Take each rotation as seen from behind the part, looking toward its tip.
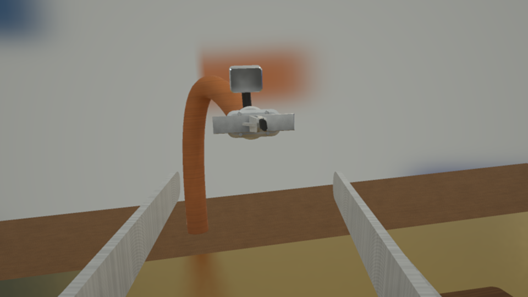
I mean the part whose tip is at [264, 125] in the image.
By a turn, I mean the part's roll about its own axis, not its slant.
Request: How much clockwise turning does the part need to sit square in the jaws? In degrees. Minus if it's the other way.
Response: -7
